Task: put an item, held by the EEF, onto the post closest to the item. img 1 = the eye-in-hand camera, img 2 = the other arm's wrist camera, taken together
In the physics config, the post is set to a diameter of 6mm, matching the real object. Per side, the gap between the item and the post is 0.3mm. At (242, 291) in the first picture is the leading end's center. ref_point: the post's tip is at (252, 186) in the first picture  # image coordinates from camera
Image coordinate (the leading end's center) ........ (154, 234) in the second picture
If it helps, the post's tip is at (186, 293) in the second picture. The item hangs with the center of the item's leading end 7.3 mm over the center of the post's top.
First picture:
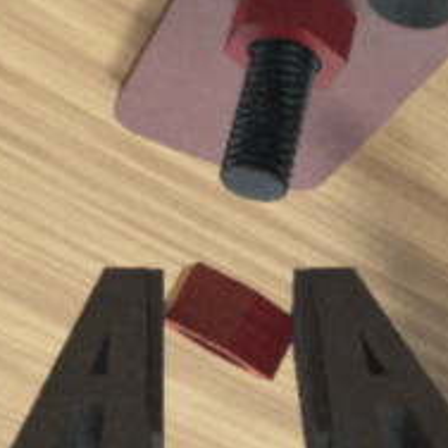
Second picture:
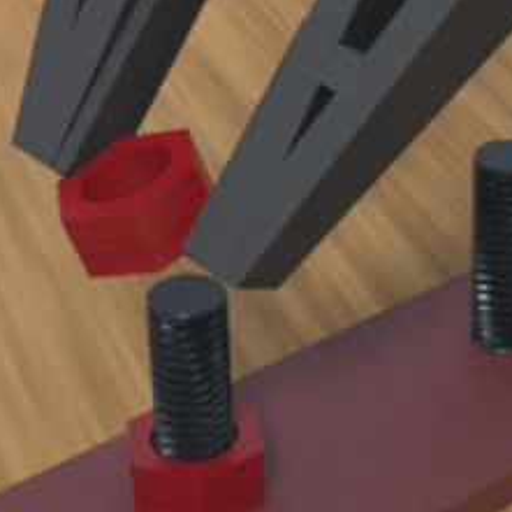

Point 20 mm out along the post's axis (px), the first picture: (192, 430)
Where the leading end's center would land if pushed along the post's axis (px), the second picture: (160, 324)
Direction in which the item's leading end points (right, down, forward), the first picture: [0.49, -0.82, 0.30]
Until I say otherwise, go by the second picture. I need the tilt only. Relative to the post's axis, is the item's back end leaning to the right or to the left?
Left
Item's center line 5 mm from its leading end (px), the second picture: (125, 174)
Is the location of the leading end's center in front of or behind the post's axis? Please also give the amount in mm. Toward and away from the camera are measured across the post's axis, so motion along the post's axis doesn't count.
3.8 mm in front
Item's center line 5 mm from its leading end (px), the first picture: (212, 348)
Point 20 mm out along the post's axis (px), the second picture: (172, 39)
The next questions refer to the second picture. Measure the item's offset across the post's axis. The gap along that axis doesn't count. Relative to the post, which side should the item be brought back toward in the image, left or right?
Right
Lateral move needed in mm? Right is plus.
1.9 mm
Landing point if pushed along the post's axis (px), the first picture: (262, 210)
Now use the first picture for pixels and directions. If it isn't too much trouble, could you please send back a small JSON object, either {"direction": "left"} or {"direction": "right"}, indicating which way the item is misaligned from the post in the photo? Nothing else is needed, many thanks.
{"direction": "right"}
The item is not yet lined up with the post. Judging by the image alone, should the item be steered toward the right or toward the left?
Toward the left
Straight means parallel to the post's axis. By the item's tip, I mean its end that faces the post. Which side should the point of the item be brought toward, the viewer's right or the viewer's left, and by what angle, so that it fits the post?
The viewer's left, 14.1°
